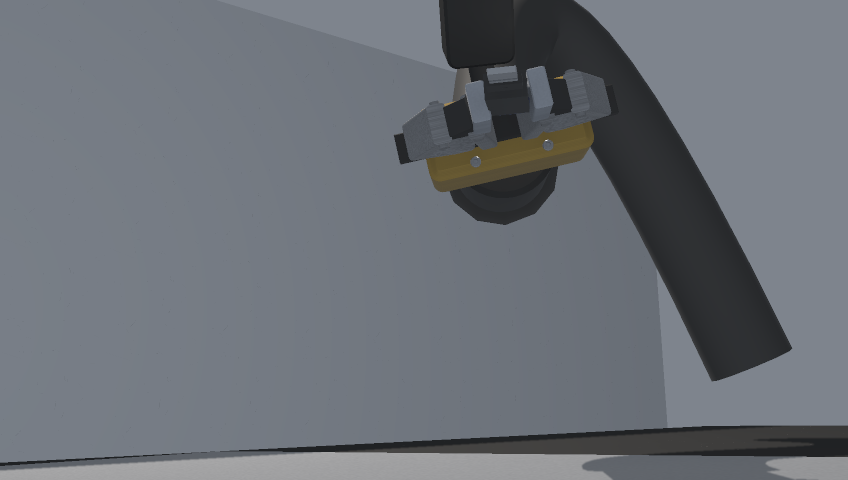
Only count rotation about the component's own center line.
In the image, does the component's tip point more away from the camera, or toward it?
Toward

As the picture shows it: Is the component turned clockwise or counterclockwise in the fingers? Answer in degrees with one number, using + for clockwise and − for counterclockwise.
9
